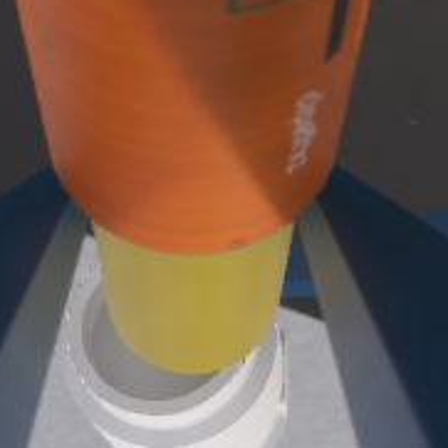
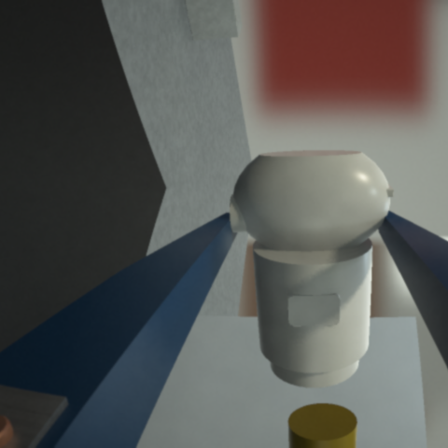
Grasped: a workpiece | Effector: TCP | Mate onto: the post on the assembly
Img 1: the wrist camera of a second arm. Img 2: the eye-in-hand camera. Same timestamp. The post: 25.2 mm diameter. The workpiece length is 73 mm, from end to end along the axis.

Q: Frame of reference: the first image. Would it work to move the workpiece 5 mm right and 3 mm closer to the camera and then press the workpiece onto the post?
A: No. Tilt the workpiece's tail end 8.1 degrees left, pivoting on its leading end. Then make that move, and slide it straight on.
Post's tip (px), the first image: x=193, y=291
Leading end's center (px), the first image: x=158, y=324
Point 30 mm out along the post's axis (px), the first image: x=193, y=357
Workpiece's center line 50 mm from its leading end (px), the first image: x=200, y=404
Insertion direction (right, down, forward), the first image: [0.00, -0.46, -0.89]
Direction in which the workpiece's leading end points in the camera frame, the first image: [-0.14, -0.44, -0.89]
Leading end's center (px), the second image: x=314, y=361
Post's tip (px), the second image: x=322, y=420
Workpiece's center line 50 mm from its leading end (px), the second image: x=312, y=227
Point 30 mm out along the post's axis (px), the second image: x=323, y=347
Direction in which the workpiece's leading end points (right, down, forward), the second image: [0.02, 0.96, 0.27]
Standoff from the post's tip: 22 mm
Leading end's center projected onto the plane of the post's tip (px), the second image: x=314, y=412
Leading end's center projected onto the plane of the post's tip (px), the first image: x=154, y=272
